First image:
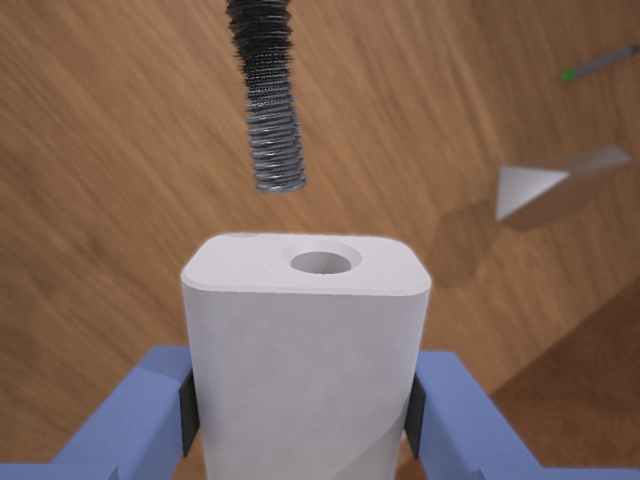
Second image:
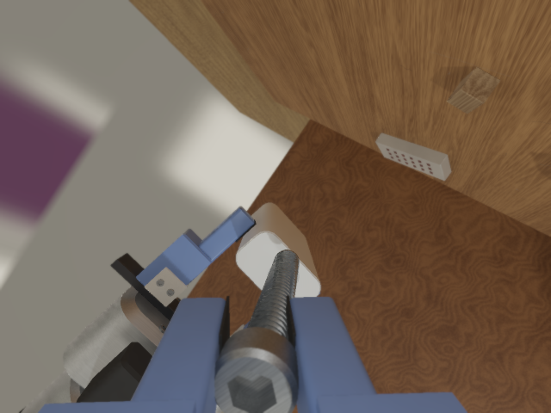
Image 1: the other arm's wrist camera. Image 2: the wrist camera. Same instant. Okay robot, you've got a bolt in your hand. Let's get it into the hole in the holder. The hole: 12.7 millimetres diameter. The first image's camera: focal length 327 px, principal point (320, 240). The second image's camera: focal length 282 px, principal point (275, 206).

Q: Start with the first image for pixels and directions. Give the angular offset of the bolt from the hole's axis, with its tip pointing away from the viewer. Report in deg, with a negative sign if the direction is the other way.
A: 4
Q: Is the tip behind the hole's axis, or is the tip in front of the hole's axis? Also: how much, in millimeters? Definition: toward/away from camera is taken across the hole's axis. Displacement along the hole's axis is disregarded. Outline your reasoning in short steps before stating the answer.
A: The first image: tip at (281, 186), hole at (321, 255)
The second image: tip at (287, 261), hole at (283, 276)
Let g be the gap along the axis, d the offset away from the first image's camera, and s the offset to the right in the first image
s ≈ -8.8 mm
In the first image it looks 14.8 mm out along the axis: 0.91 g + 0.41 d + 0.03 s = 14.8
In the second image it looks -6.8 mm out along the axis: 0.44 g - 0.58 d + 0.69 s = -6.8
Solving: g = 11.9 mm, d = 10.3 mm
=> 10.3 mm behind
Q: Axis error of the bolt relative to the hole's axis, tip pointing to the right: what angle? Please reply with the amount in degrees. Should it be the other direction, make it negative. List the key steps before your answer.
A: Tip at (281, 186)
30 mm back along its center line: (260, 24)
If it were straight, that would be at (281, 26)
The difference has a component of 19.9 px to the left
At about 5.51 px/mm, that's 19.9 / 5.51 = 3.6 mm
Its rear end leans asin(3.6 / 30) = 7° that way, so its tip points to the right
=> 7
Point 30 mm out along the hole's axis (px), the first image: (328, 96)
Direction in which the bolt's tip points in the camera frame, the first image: [0.08, 0.90, 0.44]
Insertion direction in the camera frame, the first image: [-0.04, 0.93, 0.37]
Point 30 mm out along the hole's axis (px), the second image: (285, 309)
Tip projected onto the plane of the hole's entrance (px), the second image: (286, 251)
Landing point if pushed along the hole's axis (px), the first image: (281, 236)
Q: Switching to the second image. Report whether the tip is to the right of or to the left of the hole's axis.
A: Right
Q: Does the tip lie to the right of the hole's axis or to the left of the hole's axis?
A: Right
